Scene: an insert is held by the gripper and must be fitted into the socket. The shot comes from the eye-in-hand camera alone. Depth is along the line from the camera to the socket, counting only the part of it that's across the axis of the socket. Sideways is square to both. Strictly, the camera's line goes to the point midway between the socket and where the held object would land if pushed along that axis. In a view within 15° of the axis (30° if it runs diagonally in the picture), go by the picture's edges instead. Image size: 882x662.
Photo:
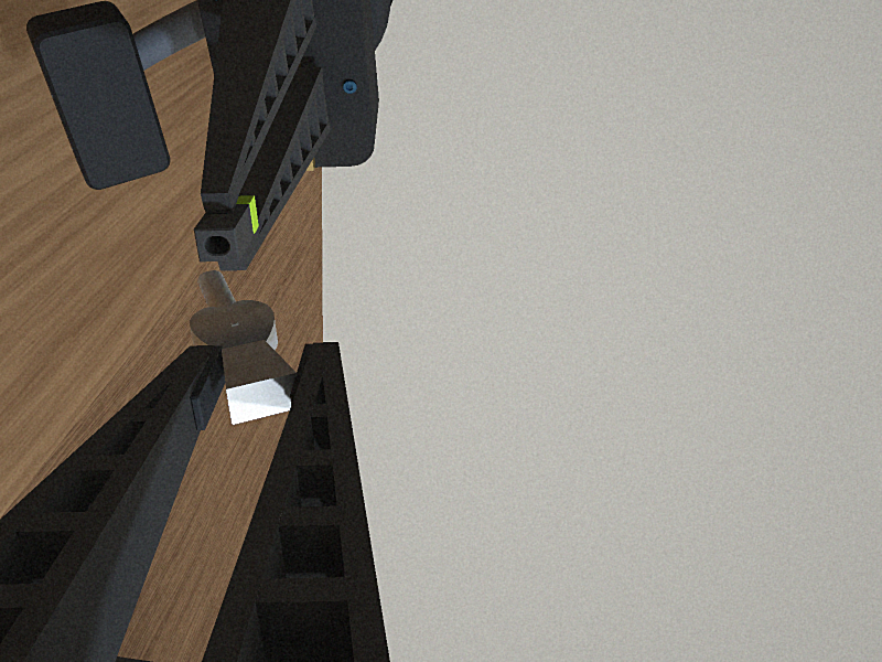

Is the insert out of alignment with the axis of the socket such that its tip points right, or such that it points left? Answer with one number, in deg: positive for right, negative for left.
-20
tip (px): (210, 279)
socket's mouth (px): (216, 245)
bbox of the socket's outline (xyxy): [203, 236, 229, 254]
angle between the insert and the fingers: 24 degrees
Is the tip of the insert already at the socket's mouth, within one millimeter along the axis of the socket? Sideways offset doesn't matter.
no
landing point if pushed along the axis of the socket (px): (228, 248)
